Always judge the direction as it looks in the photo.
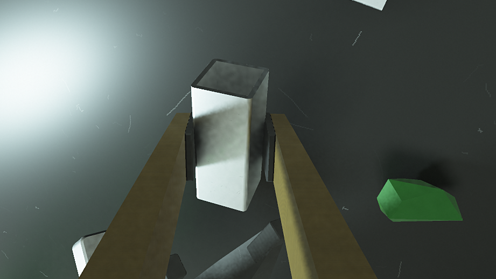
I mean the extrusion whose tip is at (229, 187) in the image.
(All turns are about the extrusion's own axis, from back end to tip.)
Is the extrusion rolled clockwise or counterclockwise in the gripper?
clockwise
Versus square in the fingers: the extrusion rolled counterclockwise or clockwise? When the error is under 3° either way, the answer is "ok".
clockwise
